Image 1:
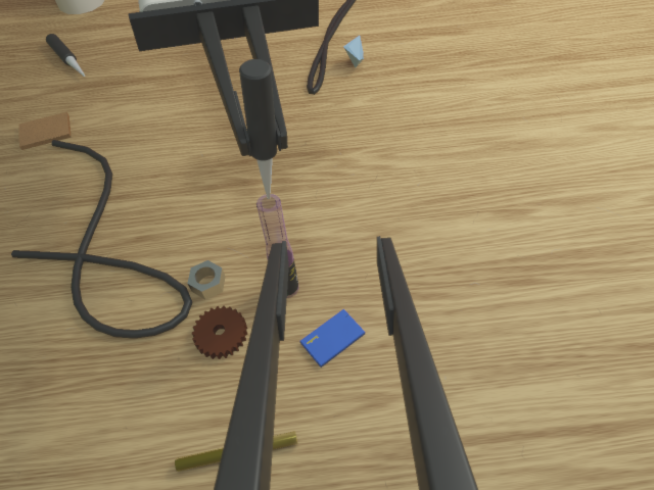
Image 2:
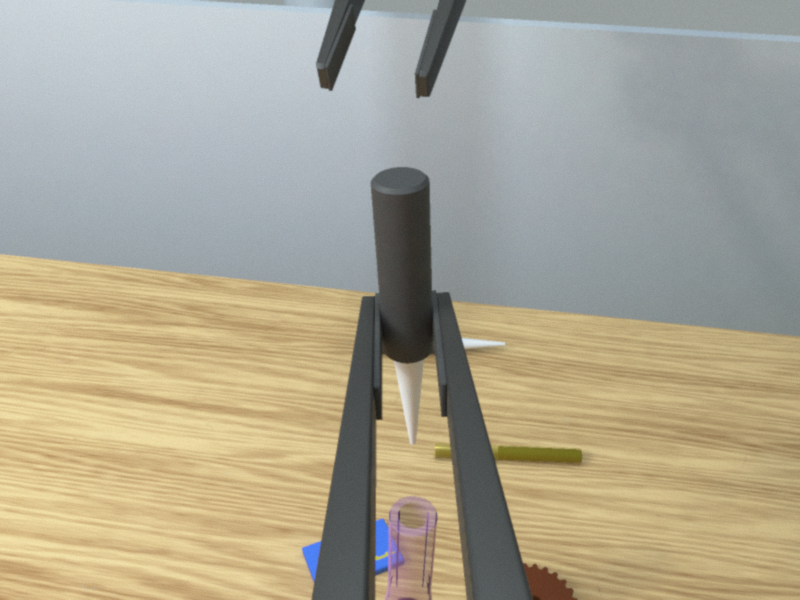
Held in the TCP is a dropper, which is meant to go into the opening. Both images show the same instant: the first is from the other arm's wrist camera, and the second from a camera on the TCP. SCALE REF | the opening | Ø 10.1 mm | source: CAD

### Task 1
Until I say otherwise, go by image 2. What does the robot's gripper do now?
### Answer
Swing the dropper's back end 3.9° right, pivoting on its tip. Shift the dropper 1 mm right and 13 mm towards the camera. Then push it straight in.
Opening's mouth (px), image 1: (268, 202)
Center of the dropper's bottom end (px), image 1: (268, 197)
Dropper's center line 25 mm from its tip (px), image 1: (265, 169)
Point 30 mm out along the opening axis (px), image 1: (261, 170)
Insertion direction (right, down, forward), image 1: [0.05, 0.57, 0.82]
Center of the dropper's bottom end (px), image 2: (413, 442)
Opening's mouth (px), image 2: (413, 515)
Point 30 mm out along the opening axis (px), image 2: (416, 453)
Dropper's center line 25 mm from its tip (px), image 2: (410, 384)
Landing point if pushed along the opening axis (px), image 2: (411, 482)
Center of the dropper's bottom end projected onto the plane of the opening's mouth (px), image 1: (273, 218)

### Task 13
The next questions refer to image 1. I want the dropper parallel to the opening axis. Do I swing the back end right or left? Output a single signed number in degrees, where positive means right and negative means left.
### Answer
-3.9

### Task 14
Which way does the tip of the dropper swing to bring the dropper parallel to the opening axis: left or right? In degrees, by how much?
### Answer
3.9° right
